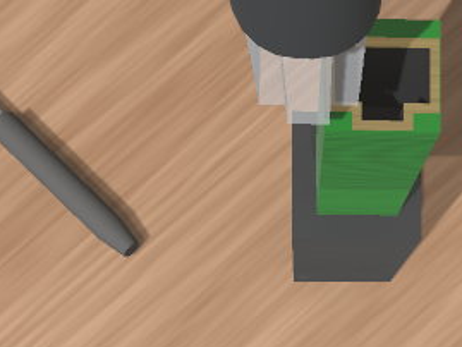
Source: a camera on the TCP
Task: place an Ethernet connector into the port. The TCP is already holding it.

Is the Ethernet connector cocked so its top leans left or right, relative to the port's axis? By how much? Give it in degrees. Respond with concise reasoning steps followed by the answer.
Lower end at (308, 78)
10 mm back along its center line: (307, 24)
If it were straight, that would be at (310, 25)
The difference has a component of 3.6 px left
At about 9.85 px/mm, that's 3.6 / 9.85 = 0.4 mm
Its top leans asin(0.4 / 10) = 2° that way, so its lower end points right
Answer: left, 2°
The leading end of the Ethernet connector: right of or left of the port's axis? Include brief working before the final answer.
Lower end at (308, 78), port at (382, 75)
Gap along the axis ≈ 2.9 mm
Pushed straight in, it lands at (308, 91)
Its miss has a component of 71.0 px left
Scale that way ≈ 8.09 px/mm
Offset = 71.0 / 8.09 = 8.8 mm
Answer: left
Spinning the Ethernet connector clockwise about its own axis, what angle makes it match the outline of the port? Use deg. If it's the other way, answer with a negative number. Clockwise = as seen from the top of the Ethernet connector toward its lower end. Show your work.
Across its lower end, its midline runs from (260, 78) to (357, 79)
Matched to the port, that would run from (260, 78) to (357, 78)
So it's rolled about 1° clockwise
Answer: -1
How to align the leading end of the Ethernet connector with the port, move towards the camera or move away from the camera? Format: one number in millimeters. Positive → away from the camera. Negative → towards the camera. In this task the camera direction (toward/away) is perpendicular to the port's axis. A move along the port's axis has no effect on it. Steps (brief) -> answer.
Lower end at (308, 78), port at (382, 75)
Gap along the axis ≈ 2.9 mm
Pushed straight in, it lands at (308, 91)
Its miss has a component of 28.9 px towards the camera
Scale that way ≈ 8.11 px/mm
Offset = 28.9 / 8.11 = 3.6 mm
Answer: 3.6
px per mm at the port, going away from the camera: 8.1
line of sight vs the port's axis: 29°
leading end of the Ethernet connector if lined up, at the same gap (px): (386, 61)
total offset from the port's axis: 9.5 mm
